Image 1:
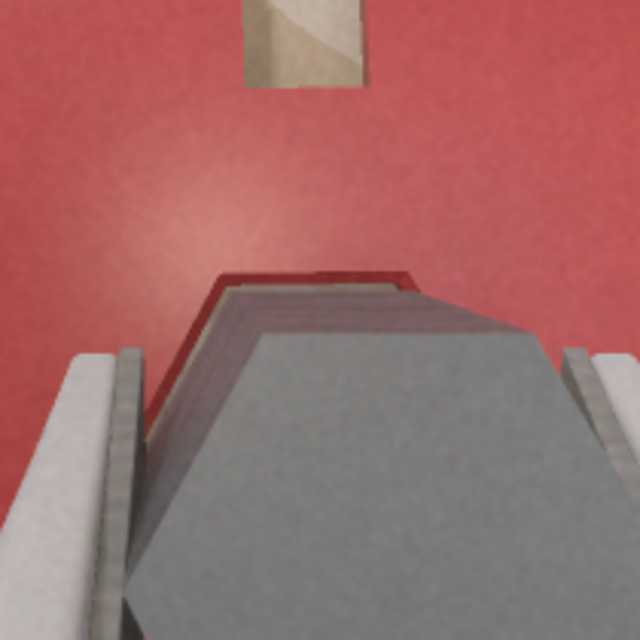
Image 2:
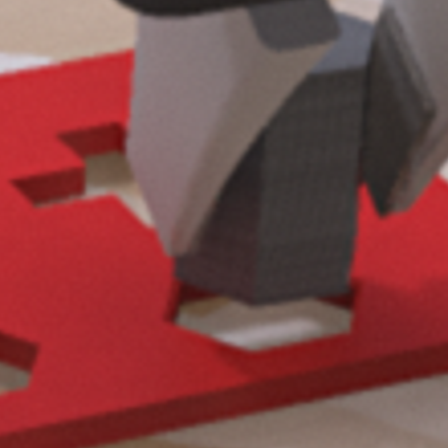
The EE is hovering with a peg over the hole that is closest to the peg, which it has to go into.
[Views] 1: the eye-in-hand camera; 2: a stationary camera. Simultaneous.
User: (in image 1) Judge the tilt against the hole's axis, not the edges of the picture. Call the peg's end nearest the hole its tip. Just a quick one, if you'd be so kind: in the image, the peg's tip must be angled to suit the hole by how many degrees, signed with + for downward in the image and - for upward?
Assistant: +2°

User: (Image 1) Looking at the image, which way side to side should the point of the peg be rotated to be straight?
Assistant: Right

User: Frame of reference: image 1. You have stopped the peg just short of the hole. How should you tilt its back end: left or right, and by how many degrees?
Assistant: Left, 2°

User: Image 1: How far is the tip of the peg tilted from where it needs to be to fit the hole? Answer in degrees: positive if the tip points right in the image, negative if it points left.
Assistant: -2°
